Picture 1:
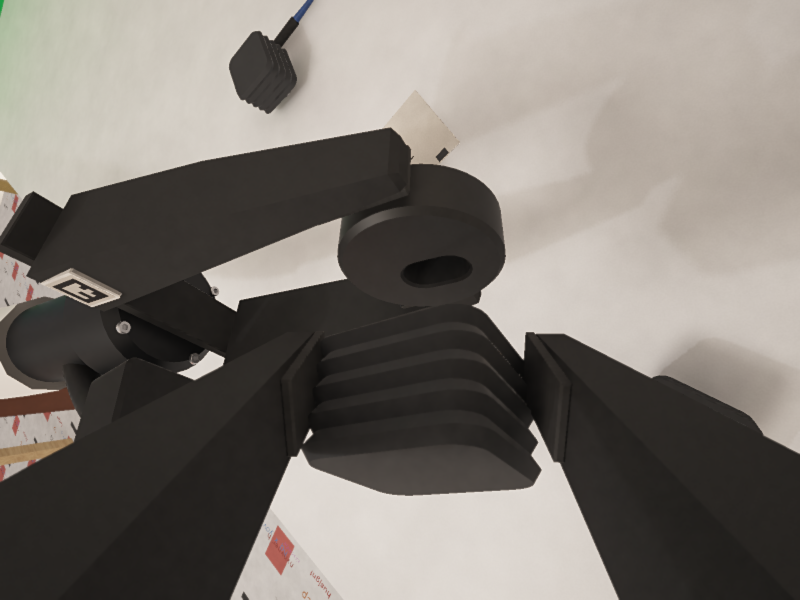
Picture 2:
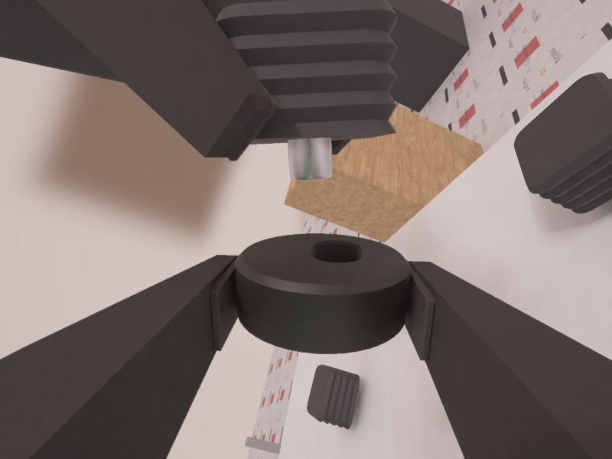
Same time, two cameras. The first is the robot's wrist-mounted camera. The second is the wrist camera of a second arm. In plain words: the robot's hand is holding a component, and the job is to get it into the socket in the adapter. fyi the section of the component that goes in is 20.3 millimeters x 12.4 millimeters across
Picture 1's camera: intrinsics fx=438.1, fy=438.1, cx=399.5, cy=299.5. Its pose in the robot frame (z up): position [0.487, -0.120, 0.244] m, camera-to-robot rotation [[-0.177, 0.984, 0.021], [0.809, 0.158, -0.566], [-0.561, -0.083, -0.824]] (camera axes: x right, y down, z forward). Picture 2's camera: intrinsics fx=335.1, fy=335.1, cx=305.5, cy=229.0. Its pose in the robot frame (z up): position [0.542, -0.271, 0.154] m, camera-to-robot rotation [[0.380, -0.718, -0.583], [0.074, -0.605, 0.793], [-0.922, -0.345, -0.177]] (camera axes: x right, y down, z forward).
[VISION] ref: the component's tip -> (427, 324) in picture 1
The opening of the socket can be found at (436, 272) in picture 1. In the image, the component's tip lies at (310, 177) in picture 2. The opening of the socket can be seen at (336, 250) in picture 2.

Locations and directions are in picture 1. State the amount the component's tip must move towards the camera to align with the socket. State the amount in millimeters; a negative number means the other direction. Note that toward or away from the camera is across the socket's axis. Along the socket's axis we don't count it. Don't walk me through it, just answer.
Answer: -8.2

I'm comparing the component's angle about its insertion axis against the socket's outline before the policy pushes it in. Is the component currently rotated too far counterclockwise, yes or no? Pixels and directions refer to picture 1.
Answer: Yes.

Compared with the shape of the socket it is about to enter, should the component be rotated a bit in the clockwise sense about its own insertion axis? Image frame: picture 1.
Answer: Yes

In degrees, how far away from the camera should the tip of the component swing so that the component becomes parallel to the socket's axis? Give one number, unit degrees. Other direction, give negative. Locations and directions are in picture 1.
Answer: -3.7

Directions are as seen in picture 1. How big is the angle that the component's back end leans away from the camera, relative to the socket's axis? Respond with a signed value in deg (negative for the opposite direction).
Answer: -3.7

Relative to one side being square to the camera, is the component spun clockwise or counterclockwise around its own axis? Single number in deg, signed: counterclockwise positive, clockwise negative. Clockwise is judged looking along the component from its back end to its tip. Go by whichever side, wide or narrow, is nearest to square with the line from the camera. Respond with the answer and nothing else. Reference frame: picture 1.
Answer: 29.0

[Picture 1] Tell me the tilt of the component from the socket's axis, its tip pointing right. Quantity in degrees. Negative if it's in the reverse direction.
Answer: 1.1

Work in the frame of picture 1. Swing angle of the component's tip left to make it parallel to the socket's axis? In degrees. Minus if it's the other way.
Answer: 1.1

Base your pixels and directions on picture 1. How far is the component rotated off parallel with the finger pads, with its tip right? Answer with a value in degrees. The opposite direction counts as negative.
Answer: 1.2

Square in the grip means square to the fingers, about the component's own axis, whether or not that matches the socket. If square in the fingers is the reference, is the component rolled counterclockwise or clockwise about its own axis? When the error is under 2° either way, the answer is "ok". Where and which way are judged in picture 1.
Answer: Counterclockwise
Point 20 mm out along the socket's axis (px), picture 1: (436, 329)
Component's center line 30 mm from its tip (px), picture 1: (424, 433)
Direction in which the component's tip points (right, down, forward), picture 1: [0.05, -0.83, 0.56]
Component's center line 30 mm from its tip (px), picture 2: (305, 69)
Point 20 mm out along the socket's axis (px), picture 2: (339, 186)
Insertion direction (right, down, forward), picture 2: [-0.02, 0.97, 0.24]
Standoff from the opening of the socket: 22.7 mm
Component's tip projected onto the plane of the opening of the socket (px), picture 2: (309, 248)
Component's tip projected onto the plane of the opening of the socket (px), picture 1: (426, 257)

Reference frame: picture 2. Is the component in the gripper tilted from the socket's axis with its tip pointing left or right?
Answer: Right

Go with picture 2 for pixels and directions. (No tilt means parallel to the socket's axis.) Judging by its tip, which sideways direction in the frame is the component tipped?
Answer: Right
